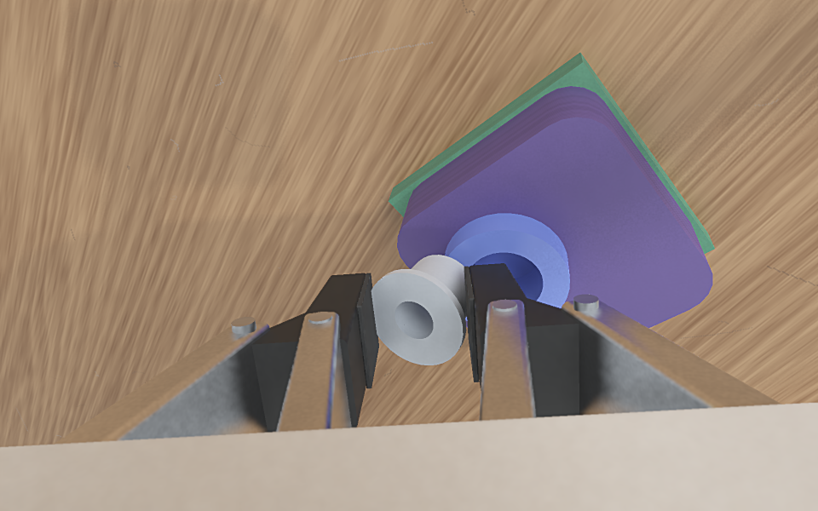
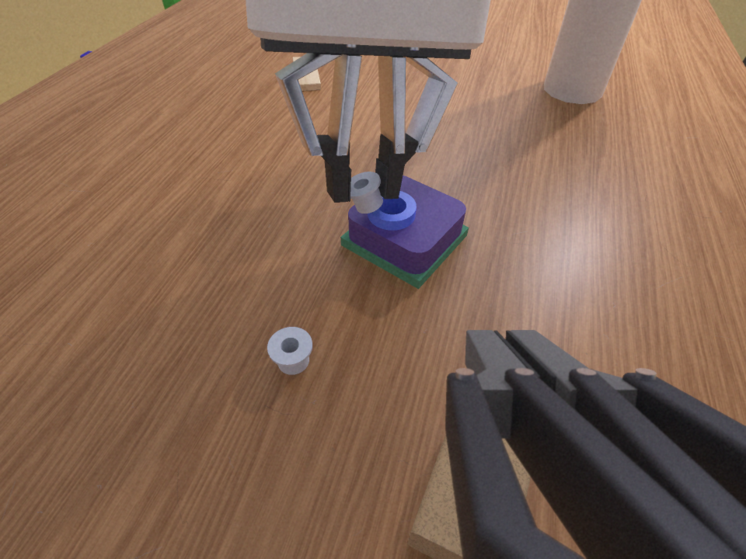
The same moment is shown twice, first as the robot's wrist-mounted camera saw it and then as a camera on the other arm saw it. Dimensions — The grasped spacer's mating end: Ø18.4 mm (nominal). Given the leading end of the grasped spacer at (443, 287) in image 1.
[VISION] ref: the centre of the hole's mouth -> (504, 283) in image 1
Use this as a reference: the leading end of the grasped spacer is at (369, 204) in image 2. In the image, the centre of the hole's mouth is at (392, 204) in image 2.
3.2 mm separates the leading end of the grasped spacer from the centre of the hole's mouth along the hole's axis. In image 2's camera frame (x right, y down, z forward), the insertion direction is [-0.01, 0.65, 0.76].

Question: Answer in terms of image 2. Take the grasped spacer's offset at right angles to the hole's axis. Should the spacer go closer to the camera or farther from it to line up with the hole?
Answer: Farther
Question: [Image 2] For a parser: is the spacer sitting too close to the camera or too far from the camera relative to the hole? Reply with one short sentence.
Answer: It is too close to the camera.
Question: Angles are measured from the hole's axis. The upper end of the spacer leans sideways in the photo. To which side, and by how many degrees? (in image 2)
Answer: Left, 19°
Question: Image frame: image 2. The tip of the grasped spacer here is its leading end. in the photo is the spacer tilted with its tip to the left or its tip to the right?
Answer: right
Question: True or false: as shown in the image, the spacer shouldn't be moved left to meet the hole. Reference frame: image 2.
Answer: True
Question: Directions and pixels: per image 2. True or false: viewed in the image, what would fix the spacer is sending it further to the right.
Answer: True
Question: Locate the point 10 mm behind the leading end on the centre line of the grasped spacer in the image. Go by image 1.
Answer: (426, 306)
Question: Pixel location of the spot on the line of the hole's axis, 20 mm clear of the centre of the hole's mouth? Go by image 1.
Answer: (502, 336)
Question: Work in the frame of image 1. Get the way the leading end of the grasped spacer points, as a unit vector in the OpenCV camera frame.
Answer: [0.45, -0.41, 0.79]
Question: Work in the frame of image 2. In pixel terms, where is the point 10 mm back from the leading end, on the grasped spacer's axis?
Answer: (364, 192)
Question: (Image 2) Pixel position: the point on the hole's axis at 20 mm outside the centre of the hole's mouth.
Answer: (393, 180)
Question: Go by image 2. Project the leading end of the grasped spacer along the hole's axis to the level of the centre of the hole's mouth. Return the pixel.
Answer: (369, 208)
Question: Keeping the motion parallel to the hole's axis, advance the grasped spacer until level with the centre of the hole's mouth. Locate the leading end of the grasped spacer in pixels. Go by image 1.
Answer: (444, 279)
